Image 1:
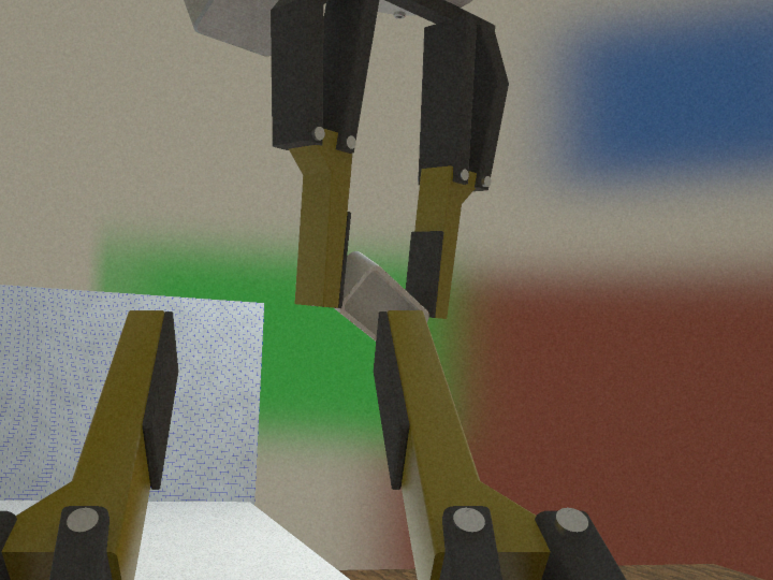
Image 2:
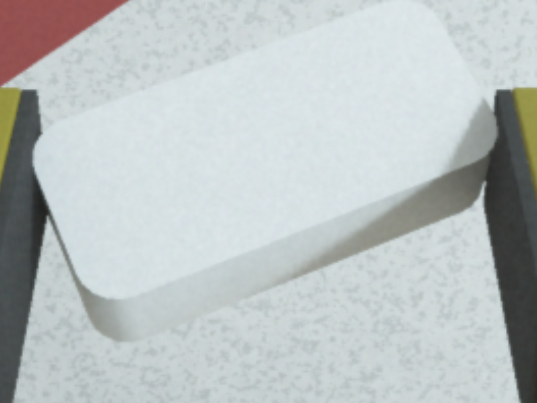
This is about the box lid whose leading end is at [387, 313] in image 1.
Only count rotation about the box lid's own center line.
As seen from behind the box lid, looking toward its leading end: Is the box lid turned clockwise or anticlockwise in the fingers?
anticlockwise
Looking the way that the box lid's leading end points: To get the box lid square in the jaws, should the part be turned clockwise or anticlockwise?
clockwise
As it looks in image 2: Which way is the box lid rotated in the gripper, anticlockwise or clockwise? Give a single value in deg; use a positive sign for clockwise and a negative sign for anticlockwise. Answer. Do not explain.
-23
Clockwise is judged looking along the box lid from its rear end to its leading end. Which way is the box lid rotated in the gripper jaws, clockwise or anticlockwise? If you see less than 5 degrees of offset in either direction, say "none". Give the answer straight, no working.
anticlockwise
